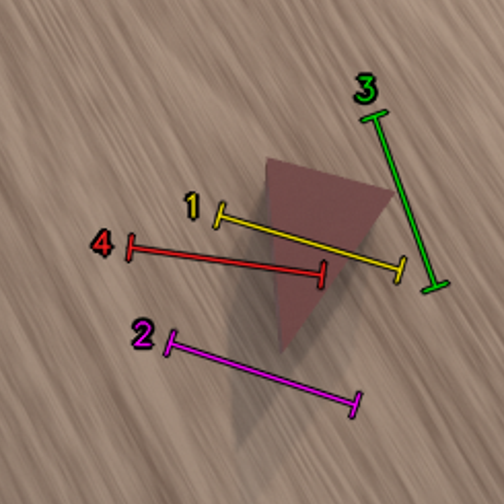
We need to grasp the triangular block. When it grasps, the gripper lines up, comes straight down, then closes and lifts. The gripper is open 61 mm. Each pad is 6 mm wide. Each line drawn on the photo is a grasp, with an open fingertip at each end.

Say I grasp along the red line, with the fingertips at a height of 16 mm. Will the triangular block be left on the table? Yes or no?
Yes
